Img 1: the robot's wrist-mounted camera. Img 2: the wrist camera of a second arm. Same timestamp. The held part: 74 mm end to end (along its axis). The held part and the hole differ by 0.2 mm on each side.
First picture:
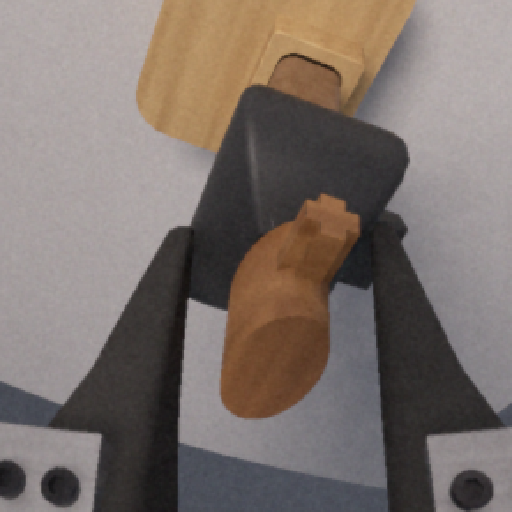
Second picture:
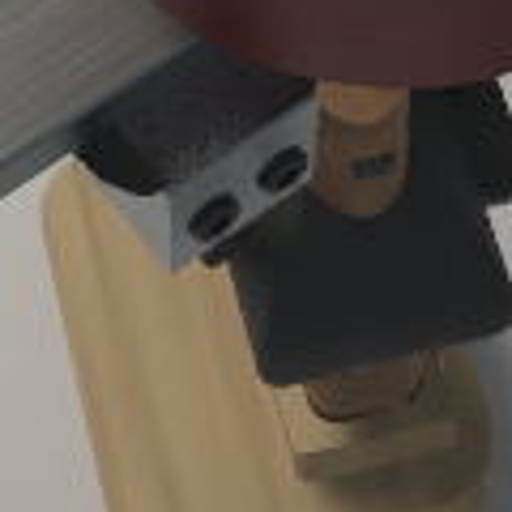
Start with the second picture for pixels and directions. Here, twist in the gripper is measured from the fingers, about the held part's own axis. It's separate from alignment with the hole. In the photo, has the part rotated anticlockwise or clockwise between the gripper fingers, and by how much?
It has rotated 24° clockwise between the fingers.

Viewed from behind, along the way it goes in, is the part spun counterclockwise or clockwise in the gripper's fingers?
clockwise

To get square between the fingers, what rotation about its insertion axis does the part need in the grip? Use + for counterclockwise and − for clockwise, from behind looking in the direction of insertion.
24°
